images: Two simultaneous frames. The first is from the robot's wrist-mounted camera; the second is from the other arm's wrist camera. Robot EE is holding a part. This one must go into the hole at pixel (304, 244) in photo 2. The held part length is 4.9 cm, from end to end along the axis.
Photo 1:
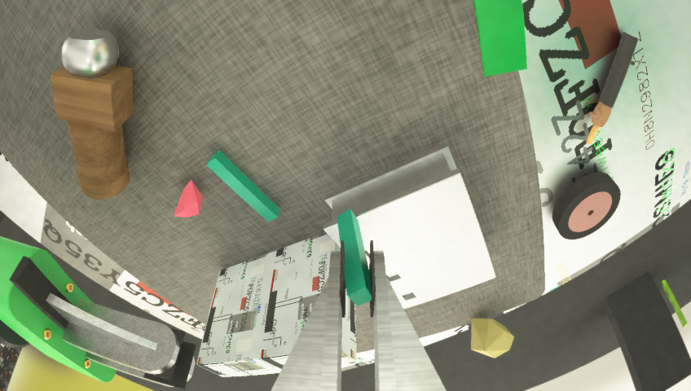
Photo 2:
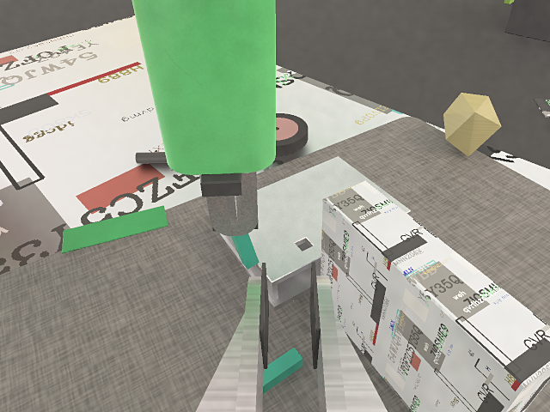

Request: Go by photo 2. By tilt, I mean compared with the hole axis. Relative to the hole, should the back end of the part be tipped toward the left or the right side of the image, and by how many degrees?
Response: Toward the right side, 11 degrees
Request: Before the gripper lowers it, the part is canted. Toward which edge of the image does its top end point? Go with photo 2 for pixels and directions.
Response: Left
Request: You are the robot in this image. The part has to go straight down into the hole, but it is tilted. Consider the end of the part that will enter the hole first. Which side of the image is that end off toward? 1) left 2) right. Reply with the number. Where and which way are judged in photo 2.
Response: 2
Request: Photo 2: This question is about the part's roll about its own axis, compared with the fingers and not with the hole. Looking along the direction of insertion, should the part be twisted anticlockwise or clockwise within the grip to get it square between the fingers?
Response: clockwise
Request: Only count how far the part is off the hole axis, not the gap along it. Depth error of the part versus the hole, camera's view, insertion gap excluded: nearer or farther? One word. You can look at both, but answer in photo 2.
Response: nearer
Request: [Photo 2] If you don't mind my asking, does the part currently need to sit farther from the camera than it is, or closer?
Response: farther
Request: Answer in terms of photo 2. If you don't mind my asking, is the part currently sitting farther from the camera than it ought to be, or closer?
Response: closer
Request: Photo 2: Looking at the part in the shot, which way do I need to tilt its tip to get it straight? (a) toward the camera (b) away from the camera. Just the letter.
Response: b
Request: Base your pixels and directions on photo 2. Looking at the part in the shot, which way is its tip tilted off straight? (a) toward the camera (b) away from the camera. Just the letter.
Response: a
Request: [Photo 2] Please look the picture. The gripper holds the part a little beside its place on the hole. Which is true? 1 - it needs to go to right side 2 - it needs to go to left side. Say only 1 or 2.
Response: 1
